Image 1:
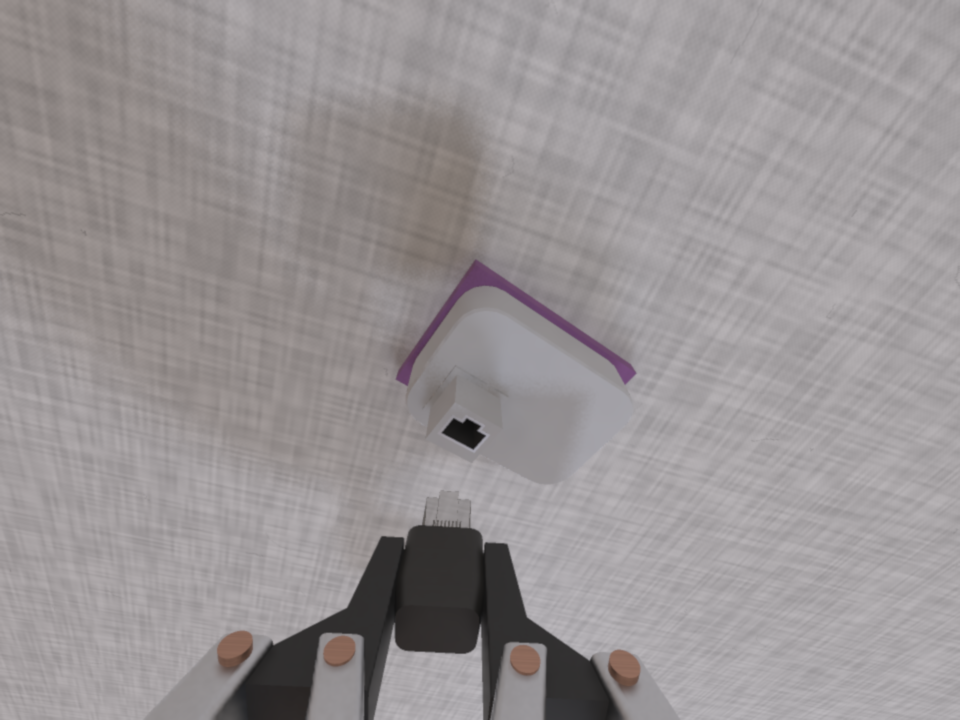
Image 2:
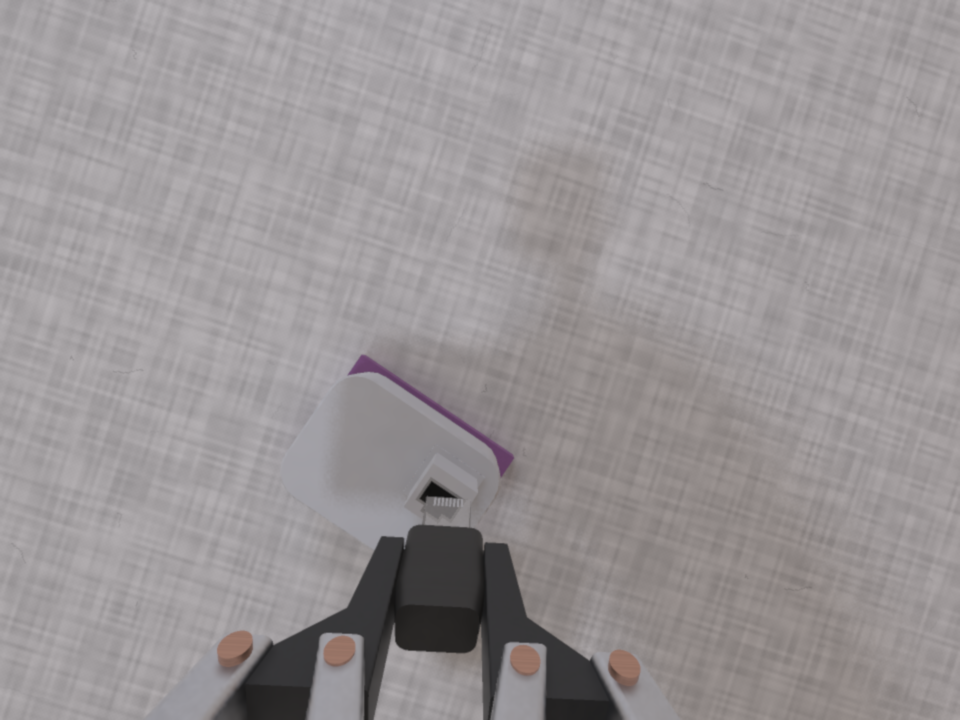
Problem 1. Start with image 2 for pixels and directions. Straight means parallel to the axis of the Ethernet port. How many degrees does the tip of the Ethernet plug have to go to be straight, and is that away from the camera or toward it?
14°, away from the camera
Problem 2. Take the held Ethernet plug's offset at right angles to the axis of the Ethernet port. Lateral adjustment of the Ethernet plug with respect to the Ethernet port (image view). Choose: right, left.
Left
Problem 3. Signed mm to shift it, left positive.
3 mm
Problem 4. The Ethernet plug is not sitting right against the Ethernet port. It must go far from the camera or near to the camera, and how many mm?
Far from the camera, by 6 mm.
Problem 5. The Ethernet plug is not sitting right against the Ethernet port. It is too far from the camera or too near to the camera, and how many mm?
Too near to the camera, by 6 mm.
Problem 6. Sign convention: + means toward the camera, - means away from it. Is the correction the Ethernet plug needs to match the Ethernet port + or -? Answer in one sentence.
The correction is -.
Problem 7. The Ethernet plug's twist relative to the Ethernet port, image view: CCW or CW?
CCW
